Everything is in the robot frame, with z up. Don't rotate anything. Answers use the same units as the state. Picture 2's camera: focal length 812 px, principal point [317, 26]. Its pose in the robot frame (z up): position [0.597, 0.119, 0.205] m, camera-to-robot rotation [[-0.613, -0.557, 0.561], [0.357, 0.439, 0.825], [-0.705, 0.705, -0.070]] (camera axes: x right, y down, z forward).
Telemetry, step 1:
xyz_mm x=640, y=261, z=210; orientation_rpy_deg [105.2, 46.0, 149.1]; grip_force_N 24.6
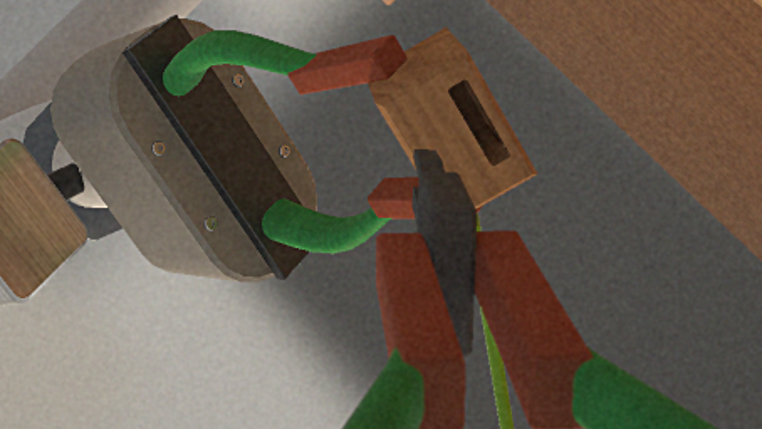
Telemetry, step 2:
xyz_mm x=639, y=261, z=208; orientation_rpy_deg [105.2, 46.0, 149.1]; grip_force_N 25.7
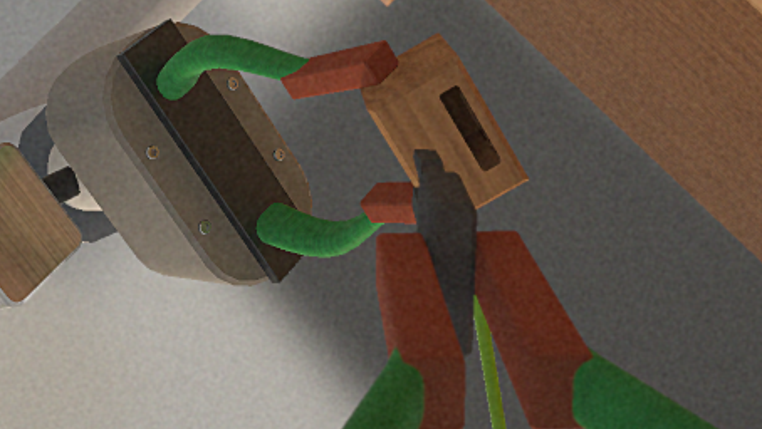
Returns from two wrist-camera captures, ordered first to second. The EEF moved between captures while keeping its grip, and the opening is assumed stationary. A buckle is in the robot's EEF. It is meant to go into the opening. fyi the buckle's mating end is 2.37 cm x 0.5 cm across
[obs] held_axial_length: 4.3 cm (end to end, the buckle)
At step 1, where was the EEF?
x=640, y=261, z=210
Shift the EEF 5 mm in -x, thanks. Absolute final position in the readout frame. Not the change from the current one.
x=634, y=261, z=208
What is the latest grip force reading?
25.7 N
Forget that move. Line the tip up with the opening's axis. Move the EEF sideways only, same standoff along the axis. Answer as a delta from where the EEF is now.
x=-7, y=3, z=-16
